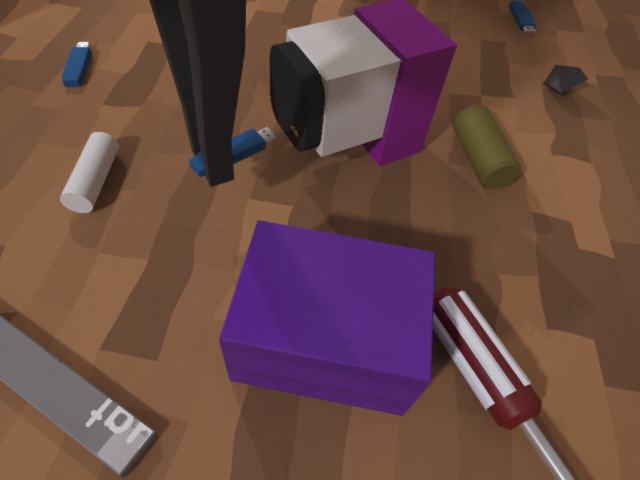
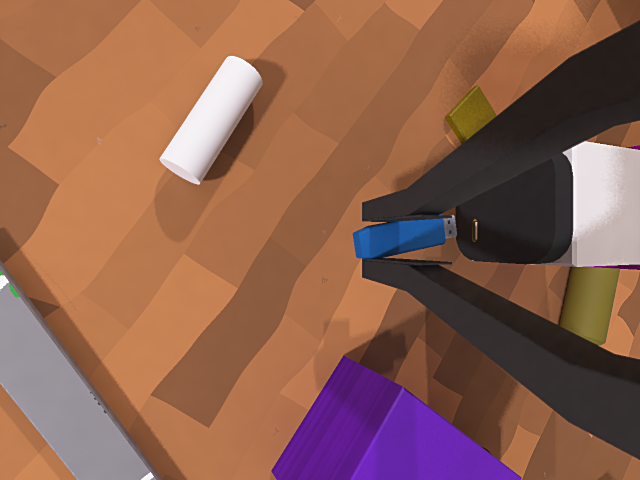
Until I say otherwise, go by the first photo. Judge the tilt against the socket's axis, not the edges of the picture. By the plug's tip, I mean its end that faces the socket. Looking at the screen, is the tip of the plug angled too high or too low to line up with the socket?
Too high
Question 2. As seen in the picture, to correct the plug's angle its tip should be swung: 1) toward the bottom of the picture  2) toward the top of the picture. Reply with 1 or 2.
1
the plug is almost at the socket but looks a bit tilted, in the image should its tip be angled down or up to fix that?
its tip should be angled down.
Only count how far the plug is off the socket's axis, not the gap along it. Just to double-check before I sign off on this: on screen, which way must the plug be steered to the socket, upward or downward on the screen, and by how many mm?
Downward, 2 mm
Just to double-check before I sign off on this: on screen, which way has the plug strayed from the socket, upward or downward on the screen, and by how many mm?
Upward, 2 mm
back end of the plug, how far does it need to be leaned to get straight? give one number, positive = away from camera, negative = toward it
+6°
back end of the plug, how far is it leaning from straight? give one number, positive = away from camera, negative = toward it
-6°
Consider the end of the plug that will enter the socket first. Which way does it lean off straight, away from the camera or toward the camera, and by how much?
Away from the camera, 6°
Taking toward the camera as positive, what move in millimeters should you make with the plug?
1 mm
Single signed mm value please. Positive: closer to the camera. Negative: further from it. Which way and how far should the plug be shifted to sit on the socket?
1
